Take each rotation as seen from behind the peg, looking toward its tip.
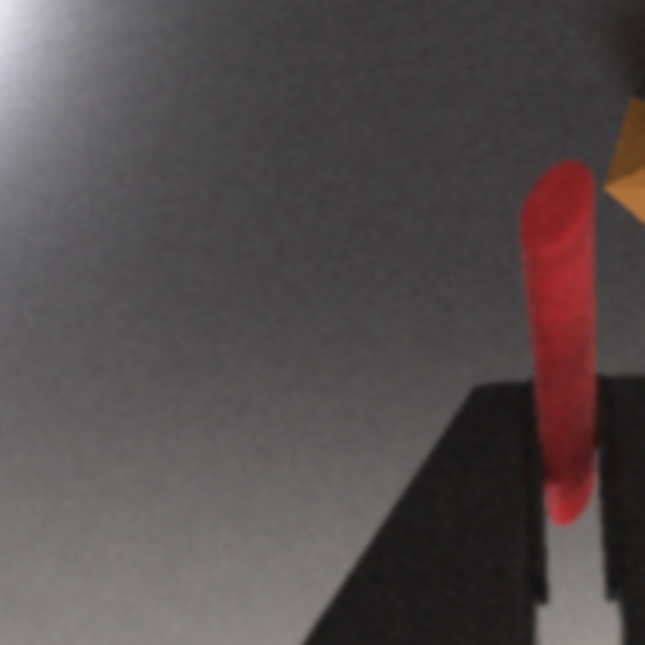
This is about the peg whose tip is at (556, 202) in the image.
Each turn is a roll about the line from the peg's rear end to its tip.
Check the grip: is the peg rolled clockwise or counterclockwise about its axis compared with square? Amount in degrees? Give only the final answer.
counterclockwise, 21°
